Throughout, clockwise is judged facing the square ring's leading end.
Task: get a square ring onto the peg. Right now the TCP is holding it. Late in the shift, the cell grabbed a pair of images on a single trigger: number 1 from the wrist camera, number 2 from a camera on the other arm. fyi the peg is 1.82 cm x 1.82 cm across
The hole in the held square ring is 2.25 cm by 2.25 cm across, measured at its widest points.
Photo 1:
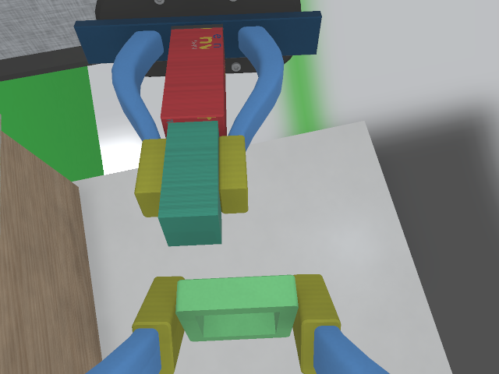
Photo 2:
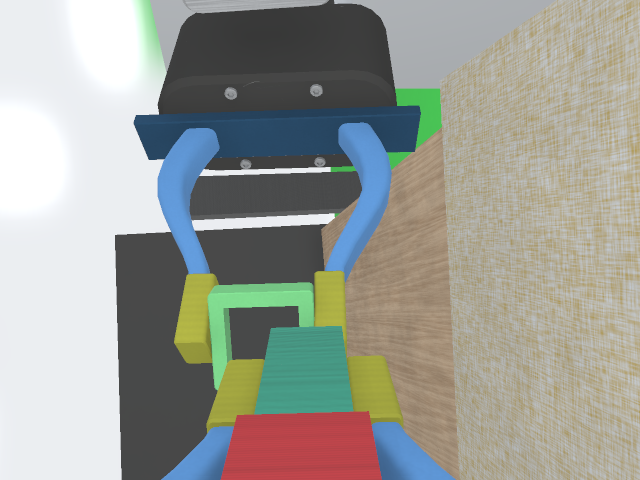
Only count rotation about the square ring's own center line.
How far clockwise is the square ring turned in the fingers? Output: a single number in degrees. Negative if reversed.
0
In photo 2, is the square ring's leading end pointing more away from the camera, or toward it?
toward
